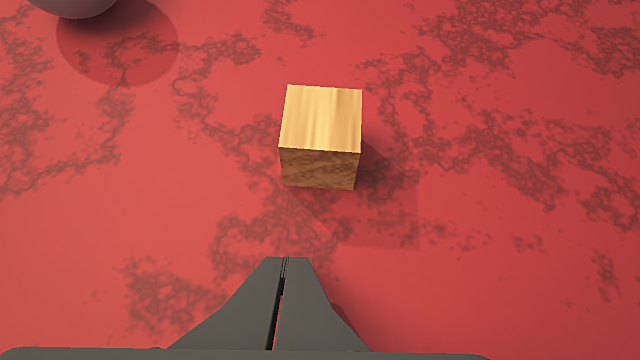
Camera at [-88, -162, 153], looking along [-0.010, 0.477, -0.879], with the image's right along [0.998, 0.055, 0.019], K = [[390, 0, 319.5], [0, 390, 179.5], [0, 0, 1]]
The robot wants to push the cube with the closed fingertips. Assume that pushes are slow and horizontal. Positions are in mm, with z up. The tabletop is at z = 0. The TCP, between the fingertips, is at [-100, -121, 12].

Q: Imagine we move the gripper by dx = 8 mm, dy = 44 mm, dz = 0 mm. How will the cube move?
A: It slides along with almost no turn.

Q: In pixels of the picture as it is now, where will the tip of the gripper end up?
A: [316, 162]

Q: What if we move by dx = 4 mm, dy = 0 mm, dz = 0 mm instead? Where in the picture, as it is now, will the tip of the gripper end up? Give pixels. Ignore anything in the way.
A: [296, 264]

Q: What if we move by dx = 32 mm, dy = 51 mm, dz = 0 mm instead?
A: [374, 150]

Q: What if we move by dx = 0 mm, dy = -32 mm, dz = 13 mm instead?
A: [274, 356]
